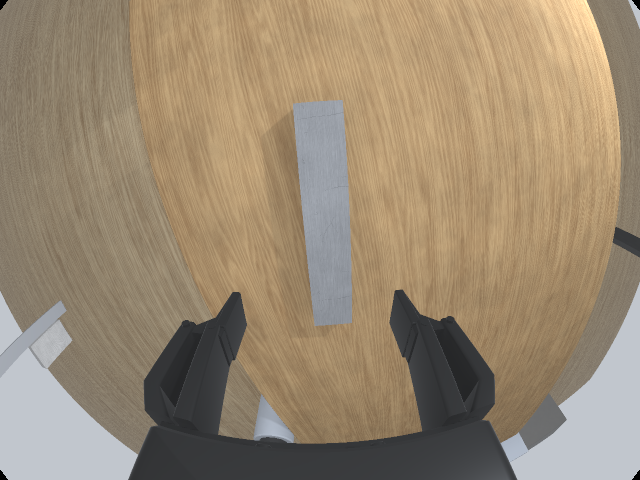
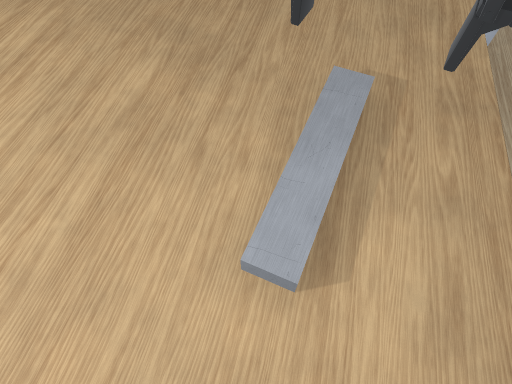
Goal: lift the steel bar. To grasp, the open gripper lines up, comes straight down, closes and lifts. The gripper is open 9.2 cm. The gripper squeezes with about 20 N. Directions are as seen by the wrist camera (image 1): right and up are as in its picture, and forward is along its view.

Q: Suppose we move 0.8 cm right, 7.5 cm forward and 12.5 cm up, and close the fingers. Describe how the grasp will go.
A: It swings in the fingers, since they grip too far from its center of mass.

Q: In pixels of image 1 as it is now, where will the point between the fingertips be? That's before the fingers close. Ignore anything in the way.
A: [326, 152]

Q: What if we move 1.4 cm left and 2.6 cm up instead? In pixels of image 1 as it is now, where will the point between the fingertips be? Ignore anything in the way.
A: [294, 268]

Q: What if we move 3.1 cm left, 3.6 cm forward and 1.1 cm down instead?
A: [277, 310]

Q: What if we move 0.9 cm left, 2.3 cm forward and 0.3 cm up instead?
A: [305, 296]

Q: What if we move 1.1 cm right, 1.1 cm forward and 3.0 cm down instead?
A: [334, 348]

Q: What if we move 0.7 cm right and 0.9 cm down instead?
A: [329, 323]

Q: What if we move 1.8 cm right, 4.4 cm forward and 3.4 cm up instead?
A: [342, 251]

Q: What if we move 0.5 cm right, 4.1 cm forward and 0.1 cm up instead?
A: [325, 294]

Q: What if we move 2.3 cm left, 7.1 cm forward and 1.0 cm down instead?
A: [293, 299]
